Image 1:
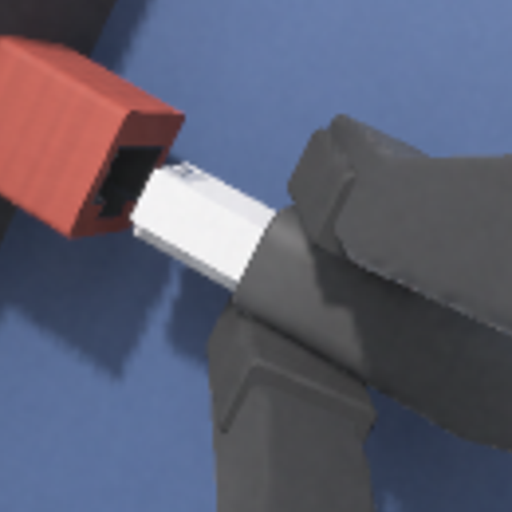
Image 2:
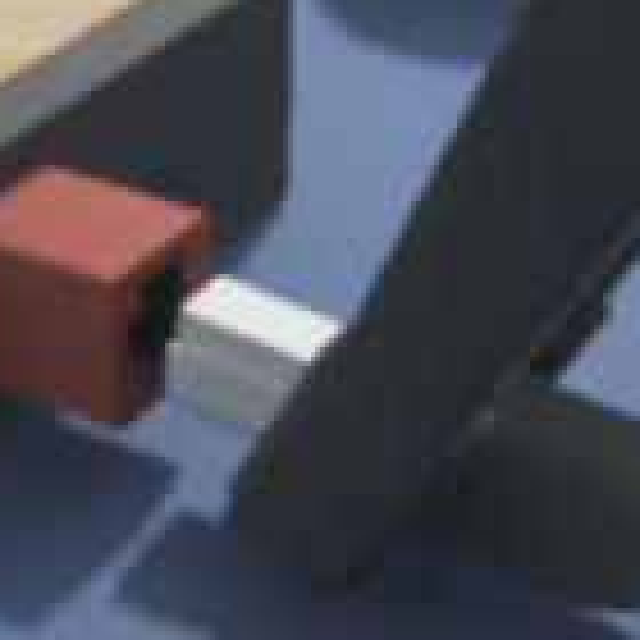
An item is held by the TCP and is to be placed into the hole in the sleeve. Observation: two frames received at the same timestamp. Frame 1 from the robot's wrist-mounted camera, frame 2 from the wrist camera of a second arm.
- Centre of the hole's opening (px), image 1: (129, 173)
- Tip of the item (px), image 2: (196, 342)
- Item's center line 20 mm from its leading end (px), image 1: (304, 271)
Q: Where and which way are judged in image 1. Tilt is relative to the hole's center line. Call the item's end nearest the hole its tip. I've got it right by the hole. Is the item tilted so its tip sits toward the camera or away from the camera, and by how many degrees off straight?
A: Tip toward the camera, 5°
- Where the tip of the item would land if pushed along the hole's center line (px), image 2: (162, 331)
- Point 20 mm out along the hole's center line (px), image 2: (338, 382)
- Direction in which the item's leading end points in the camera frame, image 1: [-0.86, -0.45, 0.26]
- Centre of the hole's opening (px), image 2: (162, 323)
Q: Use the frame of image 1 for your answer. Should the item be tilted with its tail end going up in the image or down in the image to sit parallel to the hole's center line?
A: Down
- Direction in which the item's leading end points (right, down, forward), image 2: [-0.81, -0.41, 0.42]
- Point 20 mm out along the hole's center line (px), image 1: (268, 257)
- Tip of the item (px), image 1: (158, 190)
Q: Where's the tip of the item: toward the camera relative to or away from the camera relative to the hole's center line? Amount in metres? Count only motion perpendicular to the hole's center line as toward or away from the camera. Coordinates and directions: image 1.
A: Away, 0.0008 m
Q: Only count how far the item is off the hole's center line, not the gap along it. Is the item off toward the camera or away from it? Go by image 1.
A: away
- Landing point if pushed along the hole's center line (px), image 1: (132, 173)
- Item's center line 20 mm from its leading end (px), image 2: (374, 417)
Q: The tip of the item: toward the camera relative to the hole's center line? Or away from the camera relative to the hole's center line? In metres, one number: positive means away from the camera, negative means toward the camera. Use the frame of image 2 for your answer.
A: +0.0004
